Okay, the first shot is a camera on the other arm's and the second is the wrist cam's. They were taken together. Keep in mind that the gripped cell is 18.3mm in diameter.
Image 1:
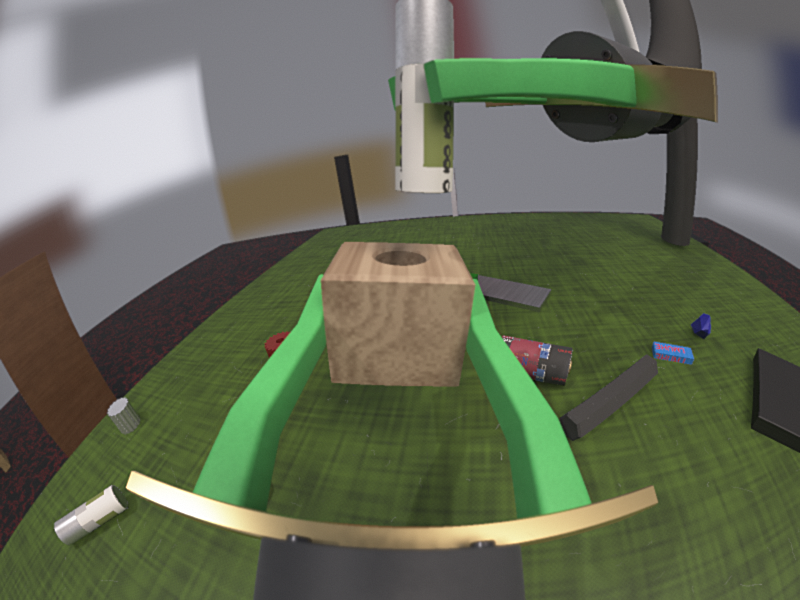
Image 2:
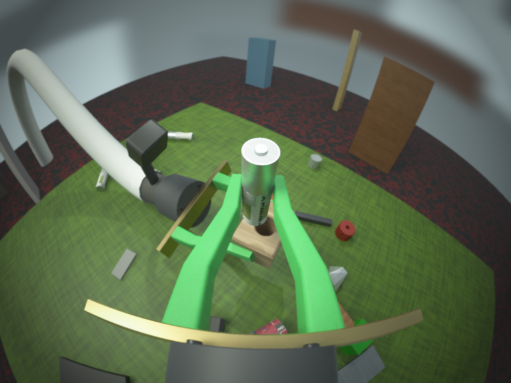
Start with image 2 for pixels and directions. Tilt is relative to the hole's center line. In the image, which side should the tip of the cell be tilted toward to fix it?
Right
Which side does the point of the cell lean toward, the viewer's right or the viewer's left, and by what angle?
The viewer's left, 2°
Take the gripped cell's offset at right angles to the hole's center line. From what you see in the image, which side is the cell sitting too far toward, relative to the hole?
The left
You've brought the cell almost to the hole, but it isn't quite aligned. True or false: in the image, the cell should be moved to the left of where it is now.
False
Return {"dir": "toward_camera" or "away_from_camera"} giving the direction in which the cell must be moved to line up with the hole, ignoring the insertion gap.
{"dir": "away_from_camera"}
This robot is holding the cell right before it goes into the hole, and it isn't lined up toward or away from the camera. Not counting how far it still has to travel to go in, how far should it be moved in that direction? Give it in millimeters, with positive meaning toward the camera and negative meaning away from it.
-3.3 mm
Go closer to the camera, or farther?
Farther.
